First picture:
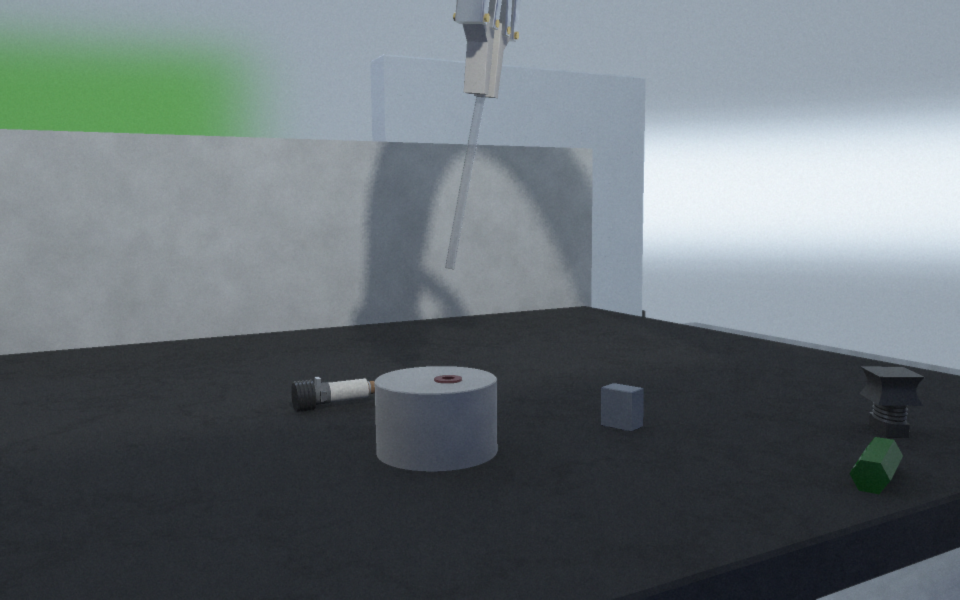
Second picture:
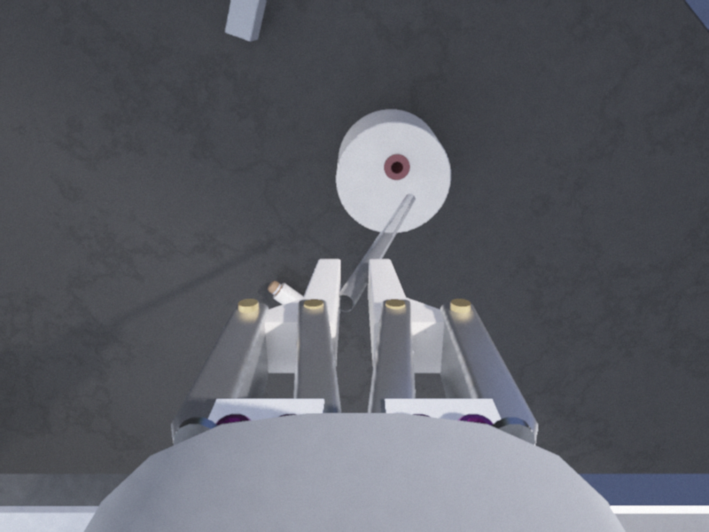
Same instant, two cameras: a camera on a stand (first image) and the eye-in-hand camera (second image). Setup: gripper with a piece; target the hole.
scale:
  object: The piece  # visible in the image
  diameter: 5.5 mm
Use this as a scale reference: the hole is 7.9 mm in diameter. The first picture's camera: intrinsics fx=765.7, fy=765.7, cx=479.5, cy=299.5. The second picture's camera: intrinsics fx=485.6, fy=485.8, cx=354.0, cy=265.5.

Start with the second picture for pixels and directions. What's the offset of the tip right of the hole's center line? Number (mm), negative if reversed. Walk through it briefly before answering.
Tip at x=410, y=198, hole at x=397, y=167
Gap along the axis ≈ 65.3 mm
Pushed straight in, it lands at x=399, y=163
Its miss has a component of 3.4 px right
Scale that way ≈ 1.61 px/mm
Offset = 3.4 / 1.61 = 2.1 mm
=> 2.1

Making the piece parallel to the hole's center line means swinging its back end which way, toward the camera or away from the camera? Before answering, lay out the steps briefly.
Tip at x=410, y=198
50 mm back along its center line: x=392, y=226
If it were straight, that would be at x=422, y=239
The difference has a component of 18.9 px toward the camera
At about 2.21 px/mm, that's 18.9 / 2.21 = 8.6 mm
Its back end leans asin(8.6 / 50) = 10° that way, so its tip points away from the camera
=> away

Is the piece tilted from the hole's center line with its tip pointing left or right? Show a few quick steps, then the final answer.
Tip at x=410, y=198
50 mm back along its center line: x=392, y=226
If it were straight, that would be at x=422, y=239
The difference has a component of 25.0 px left
At about 2.44 px/mm, that's 25.0 / 2.44 = 10.2 mm
Its back end leans asin(10.2 / 50) = 12° that way, so its tip points right
=> right
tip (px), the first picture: x=449, y=268
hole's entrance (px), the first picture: x=448, y=377
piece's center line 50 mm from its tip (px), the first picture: x=464, y=184
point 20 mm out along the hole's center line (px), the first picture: x=447, y=344
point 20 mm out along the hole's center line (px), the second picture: x=399, y=177
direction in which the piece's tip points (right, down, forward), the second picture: [0.25, -0.35, 0.90]
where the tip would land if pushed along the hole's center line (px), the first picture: x=451, y=378

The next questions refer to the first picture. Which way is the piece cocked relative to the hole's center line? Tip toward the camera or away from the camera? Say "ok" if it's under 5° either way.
toward

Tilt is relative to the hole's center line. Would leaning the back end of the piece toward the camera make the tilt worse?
No

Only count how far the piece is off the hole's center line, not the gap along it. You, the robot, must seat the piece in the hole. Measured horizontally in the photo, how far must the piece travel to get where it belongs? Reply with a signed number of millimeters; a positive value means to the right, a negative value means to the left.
-1.7 mm

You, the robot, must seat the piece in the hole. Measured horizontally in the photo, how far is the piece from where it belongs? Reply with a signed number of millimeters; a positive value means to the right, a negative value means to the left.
+1.7 mm
